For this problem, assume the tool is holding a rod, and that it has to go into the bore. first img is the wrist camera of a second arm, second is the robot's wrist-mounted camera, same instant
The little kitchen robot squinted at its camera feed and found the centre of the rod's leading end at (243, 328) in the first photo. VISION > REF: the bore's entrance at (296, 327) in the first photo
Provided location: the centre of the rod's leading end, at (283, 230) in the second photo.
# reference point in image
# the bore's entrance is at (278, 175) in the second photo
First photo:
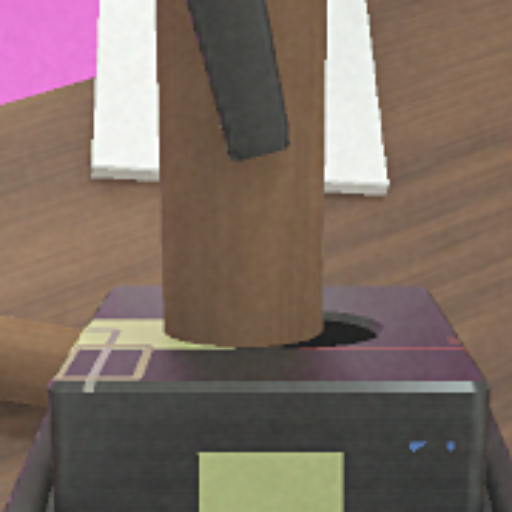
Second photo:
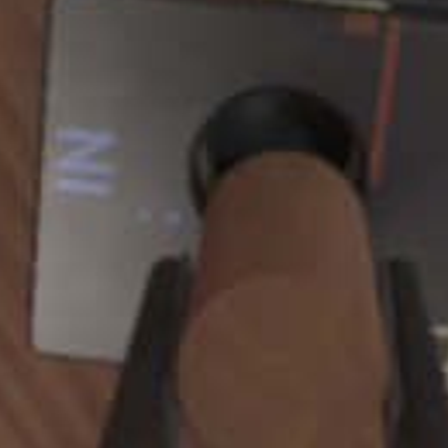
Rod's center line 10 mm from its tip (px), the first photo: (242, 244)
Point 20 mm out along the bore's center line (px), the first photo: (298, 156)
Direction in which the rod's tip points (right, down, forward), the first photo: [0.00, 0.95, 0.31]
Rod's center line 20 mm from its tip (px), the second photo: (283, 285)
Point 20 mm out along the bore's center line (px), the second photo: (277, 225)
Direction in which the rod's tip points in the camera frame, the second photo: [0.00, -0.35, 0.94]
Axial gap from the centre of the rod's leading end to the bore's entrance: 0 mm
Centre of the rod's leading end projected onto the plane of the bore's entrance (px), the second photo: (283, 229)
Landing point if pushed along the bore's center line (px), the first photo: (243, 330)
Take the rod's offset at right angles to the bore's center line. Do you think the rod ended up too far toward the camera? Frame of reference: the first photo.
Yes
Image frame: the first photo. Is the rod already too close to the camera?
Yes
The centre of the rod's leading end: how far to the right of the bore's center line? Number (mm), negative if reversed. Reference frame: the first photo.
-6
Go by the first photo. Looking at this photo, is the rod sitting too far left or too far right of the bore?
It's sitting too far left.
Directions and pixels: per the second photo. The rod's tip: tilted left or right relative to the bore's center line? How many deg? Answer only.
0.0 deg
